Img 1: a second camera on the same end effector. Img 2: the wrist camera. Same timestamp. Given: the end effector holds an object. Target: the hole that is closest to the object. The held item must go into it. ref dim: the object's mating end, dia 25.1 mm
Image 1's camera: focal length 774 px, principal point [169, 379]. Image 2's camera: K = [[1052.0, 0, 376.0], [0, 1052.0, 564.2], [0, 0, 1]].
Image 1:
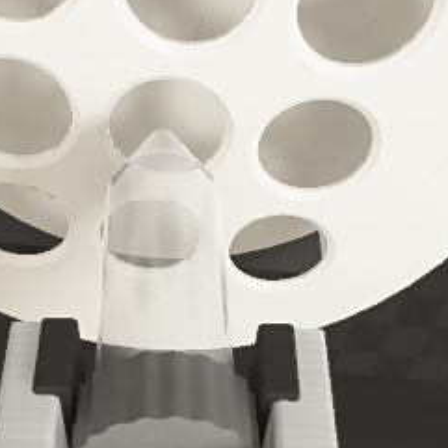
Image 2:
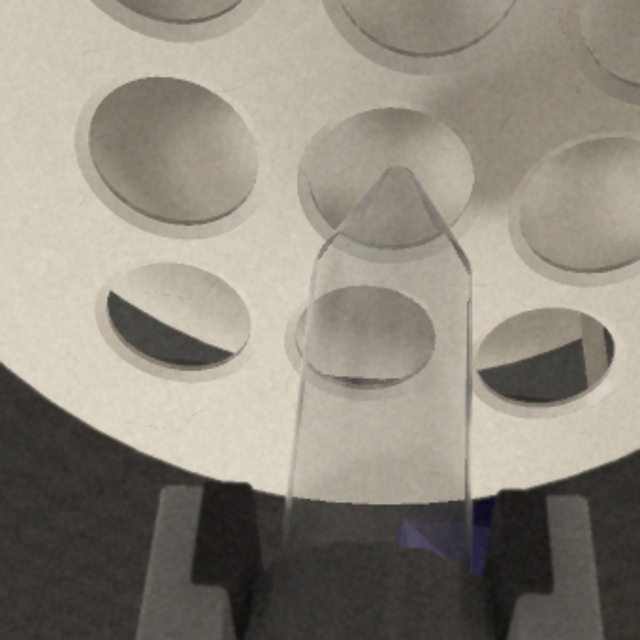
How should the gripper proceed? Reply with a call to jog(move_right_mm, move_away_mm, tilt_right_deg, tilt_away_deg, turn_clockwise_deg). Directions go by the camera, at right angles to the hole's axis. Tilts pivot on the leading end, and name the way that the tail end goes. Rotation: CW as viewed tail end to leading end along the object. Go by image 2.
jog(-1.1, 1.6, 2, -4, 0)
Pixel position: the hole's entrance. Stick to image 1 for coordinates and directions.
[166, 134]
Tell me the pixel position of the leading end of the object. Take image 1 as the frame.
[162, 140]
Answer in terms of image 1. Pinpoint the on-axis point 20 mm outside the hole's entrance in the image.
[164, 192]
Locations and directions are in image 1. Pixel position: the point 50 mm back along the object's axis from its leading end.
[163, 289]
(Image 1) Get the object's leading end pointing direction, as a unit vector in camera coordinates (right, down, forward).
[-0.01, -0.78, 0.62]
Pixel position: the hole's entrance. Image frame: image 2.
[391, 188]
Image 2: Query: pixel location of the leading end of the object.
[398, 181]
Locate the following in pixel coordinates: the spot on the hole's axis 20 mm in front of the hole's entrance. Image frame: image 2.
[390, 268]
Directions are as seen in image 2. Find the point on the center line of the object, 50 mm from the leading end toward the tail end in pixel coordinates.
[383, 422]
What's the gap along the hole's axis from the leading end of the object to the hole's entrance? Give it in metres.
0.0004 m
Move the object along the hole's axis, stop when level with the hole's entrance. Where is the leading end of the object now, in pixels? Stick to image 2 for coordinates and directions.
[398, 180]
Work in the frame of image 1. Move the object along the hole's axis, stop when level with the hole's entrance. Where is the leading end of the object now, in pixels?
[162, 139]
